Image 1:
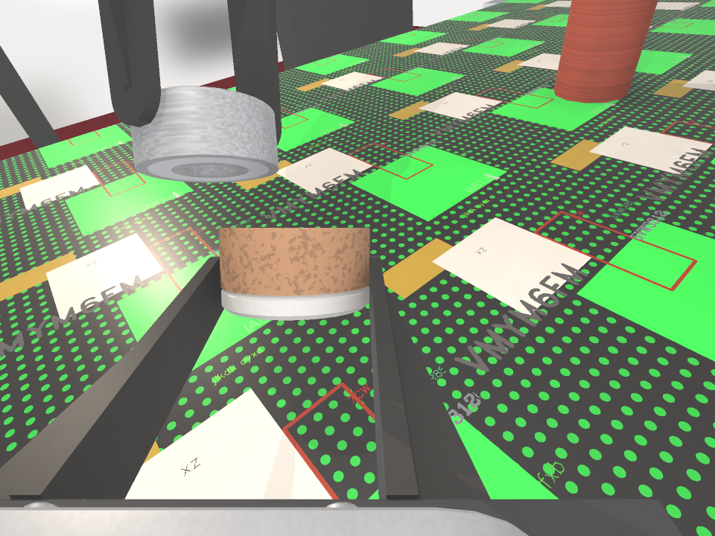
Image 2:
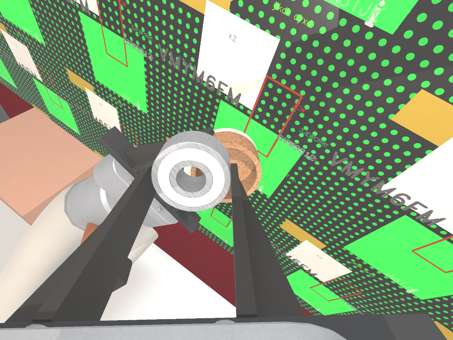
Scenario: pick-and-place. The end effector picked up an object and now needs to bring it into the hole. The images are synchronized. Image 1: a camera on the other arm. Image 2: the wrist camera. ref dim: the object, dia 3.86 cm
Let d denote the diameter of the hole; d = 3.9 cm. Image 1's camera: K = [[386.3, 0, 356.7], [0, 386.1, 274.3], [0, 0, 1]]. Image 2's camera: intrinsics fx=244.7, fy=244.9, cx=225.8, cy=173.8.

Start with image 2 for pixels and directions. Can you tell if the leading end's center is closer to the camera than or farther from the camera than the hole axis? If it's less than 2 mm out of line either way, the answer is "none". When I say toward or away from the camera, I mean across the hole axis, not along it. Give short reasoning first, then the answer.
Image 2: leading end at [194, 164], hole at [226, 175]
Image 1: leading end at [211, 170], hole at [296, 227]
Let g be the gap along the axis, d the offset away from image 2's camera, and s the offset to the right in image 2
s ≈ -18.7 mm
In image 2 it looks -5.4 mm out along the axis: 0.55 g + 0.83 d + 0.09 s = -5.4
In image 1 it looks 16.4 mm out along the axis: 1.0 g = 16.4
Solving: g = 16.4 mm, d = -15.3 mm
Answer: closer

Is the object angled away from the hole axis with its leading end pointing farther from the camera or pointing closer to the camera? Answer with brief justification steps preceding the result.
If it were straight, the object would be seen about 31° from end-on
It's seen about 27° from end-on
Its rear end leans 31 - 27 = 4° closer to the camera, so its leading end points farther from the camera
Answer: farther

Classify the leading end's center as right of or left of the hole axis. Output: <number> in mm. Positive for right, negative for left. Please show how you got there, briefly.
Leading end at [194, 164], hole at [226, 175]
Gap along the axis ≈ 16.4 mm
Pushed straight in, it lands at [197, 150]
Its miss has a component of 30.4 px left
Scale that way ≈ 1.62 px/mm
Offset = 30.4 / 1.62 = 18.8 mm
Answer: -18.8
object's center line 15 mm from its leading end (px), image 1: [206, 118]
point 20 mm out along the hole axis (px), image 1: [295, 161]
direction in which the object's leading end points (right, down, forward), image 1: [0.06, 1.00, 0.07]
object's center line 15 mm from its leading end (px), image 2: [191, 178]
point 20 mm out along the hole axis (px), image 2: [226, 194]
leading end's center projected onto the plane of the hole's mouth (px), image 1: [213, 227]
